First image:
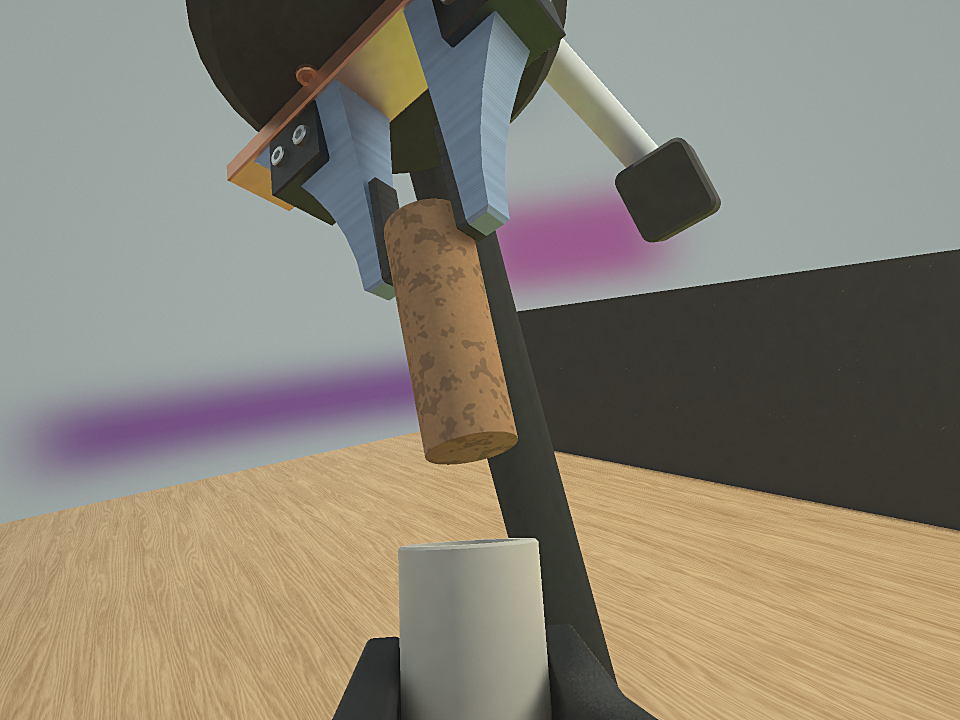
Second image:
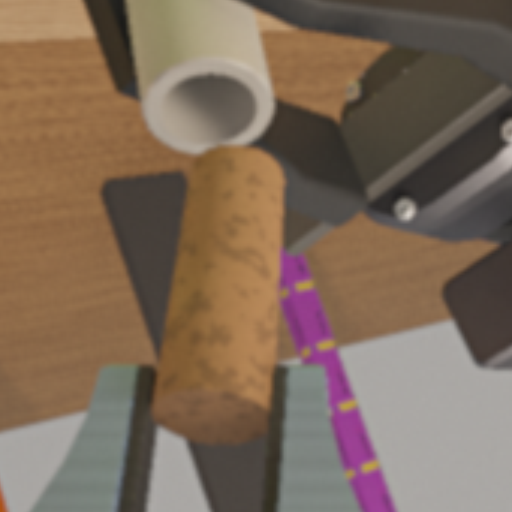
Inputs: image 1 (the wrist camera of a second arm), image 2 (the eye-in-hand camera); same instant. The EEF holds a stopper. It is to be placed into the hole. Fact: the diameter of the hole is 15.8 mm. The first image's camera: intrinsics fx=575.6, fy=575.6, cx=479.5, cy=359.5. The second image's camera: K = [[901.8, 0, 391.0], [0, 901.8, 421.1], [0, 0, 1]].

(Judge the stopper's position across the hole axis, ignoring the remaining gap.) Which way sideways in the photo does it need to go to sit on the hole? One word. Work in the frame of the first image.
left
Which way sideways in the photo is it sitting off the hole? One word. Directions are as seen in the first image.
right
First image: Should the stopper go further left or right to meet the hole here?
left
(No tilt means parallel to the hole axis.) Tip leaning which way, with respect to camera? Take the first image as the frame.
Toward the camera.
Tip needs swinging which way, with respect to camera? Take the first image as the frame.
Away from the camera.
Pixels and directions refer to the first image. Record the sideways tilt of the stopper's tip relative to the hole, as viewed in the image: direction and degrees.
Right, 8°
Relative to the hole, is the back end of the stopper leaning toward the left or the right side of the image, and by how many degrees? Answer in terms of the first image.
Toward the left side, 8 degrees
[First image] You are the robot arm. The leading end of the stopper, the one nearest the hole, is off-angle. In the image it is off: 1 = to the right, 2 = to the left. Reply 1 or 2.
1
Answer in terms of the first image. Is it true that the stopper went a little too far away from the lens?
No
